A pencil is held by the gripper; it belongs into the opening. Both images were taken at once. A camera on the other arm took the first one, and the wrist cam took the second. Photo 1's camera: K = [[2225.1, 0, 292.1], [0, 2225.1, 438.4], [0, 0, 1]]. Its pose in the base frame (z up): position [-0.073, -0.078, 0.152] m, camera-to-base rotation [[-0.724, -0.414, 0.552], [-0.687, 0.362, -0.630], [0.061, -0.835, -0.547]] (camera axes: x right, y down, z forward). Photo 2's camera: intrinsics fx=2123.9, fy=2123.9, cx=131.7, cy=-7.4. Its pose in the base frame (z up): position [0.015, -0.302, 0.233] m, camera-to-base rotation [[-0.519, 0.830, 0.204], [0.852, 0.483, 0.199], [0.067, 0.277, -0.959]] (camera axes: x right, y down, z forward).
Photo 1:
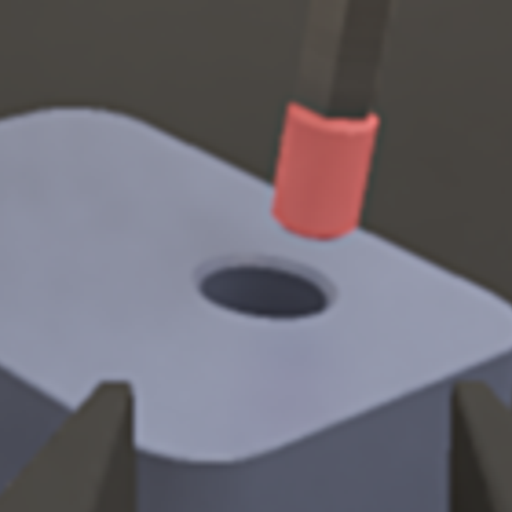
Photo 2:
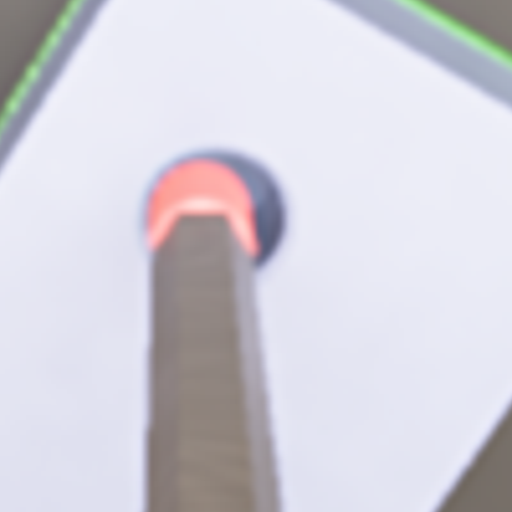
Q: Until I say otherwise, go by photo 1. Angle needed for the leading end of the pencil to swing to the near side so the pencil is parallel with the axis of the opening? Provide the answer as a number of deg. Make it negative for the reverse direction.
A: 0
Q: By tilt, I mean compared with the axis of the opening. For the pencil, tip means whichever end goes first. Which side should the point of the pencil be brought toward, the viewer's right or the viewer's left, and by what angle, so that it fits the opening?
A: The viewer's right, 2°
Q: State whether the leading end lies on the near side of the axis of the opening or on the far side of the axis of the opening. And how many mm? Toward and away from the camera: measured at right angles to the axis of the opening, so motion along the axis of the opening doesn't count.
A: far side, 1.3 mm
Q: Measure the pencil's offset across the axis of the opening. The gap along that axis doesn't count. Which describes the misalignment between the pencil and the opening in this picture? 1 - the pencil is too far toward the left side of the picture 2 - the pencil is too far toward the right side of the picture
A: 2
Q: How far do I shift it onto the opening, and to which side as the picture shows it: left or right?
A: 4.3 mm to the left
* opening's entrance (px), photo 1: [264, 285]
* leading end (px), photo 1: [312, 225]
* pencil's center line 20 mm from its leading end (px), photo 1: [343, 57]
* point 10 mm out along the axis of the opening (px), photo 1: [275, 204]
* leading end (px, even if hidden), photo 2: [199, 208]
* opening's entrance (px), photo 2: [216, 221]
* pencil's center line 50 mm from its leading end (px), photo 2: [208, 397]
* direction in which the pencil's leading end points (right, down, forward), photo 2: [0.02, -0.19, 0.98]
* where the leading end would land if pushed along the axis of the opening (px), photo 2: [198, 184]
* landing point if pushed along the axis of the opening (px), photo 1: [303, 286]
